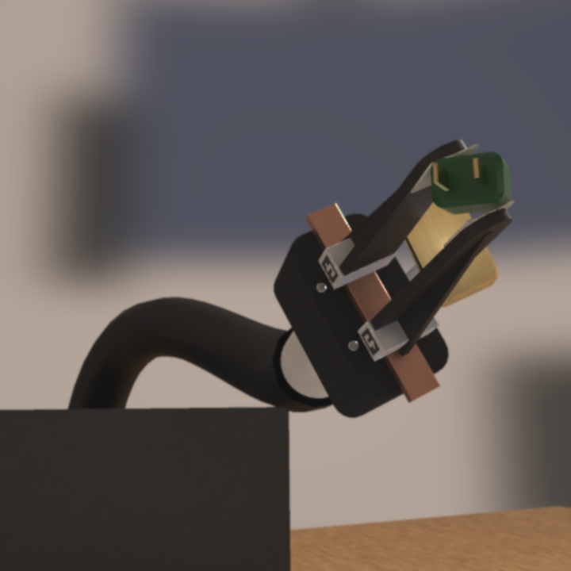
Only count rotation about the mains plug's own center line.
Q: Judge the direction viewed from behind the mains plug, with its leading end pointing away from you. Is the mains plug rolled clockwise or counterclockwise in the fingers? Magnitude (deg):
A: counterclockwise, 27.4°

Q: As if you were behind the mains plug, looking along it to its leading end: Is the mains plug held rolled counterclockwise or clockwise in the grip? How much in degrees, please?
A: counterclockwise, 27.4°

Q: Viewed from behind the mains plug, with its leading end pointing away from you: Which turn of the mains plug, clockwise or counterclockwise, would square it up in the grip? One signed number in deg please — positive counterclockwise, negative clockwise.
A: -27.4
